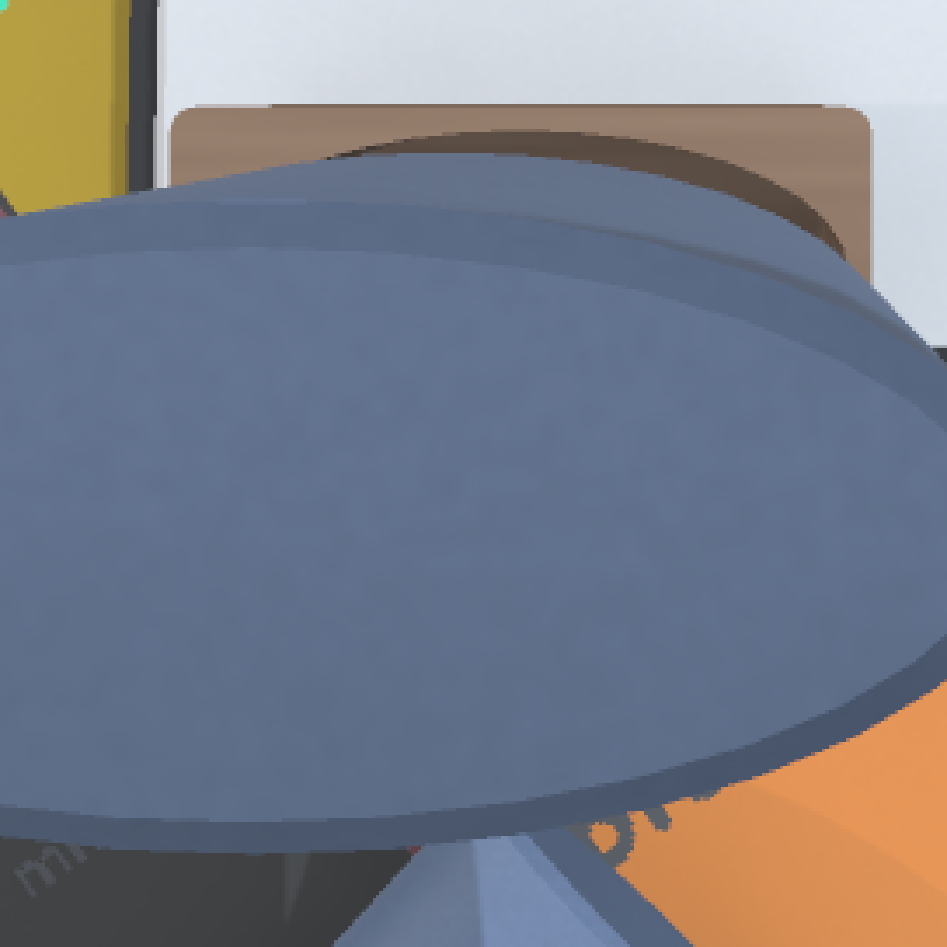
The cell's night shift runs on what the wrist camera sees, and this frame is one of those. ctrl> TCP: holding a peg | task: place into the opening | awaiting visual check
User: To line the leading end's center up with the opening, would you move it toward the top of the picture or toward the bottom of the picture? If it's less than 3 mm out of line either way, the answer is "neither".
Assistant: neither
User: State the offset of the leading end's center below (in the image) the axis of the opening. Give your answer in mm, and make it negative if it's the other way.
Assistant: -0.5
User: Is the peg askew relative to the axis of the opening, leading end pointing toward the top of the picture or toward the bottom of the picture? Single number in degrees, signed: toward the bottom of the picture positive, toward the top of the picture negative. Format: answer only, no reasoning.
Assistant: 0
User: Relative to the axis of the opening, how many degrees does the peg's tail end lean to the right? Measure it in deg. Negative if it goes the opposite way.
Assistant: 0
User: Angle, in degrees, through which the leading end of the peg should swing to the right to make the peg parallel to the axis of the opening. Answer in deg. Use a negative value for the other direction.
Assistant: 0
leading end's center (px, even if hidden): [446, 332]
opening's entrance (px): [519, 274]
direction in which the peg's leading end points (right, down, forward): [0.00, 0.07, 1.00]
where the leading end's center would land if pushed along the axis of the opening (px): [514, 266]
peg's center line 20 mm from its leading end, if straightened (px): [386, 390]
